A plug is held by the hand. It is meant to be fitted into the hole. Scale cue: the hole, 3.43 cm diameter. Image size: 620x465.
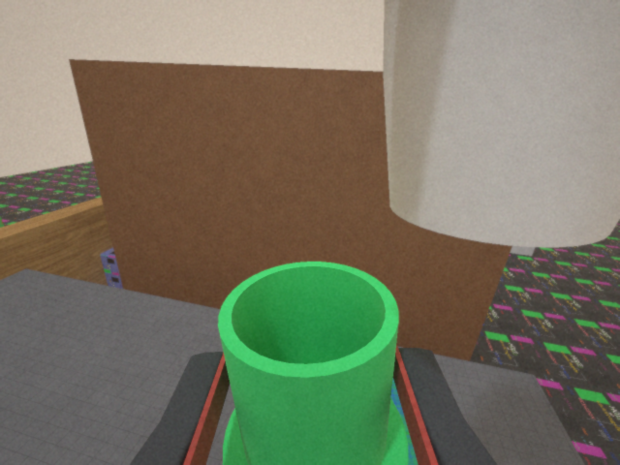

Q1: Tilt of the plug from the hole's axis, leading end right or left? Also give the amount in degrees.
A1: left, 1°
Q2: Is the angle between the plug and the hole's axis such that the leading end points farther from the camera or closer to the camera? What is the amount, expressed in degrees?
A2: closer, 2°
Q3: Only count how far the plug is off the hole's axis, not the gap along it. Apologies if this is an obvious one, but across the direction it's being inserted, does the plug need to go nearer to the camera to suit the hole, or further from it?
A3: further
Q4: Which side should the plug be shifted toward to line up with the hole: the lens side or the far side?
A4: the far side
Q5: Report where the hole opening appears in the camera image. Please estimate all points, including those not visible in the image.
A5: (308, 303)
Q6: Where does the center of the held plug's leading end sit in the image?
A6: (484, 209)
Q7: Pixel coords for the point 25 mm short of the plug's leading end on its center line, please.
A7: (525, 17)
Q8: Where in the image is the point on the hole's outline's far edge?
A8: (323, 266)
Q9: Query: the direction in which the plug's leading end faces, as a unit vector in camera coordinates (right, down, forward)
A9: [0.02, 0.92, 0.38]
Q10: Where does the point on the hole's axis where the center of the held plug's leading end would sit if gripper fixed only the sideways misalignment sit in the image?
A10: (302, 196)
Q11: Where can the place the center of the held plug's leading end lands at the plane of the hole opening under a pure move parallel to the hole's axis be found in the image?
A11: (458, 334)
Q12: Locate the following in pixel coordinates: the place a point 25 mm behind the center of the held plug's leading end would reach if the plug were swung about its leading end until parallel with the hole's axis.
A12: (524, 16)
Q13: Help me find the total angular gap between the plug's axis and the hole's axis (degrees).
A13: 2°
